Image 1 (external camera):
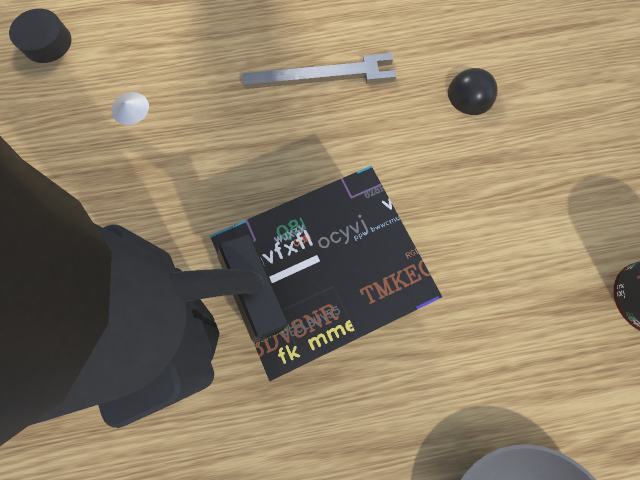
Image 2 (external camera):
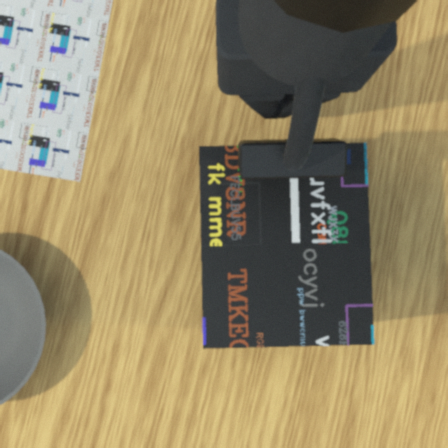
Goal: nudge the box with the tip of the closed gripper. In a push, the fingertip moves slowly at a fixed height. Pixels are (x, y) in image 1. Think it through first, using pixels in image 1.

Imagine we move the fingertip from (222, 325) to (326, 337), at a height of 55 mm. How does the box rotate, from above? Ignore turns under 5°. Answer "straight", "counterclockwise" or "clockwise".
Center of mass: (323, 274)
Looking along the push, its line passes 54 mm right of the center of mass.
Pushing on the right turns it counterclockwise.
Answer: counterclockwise
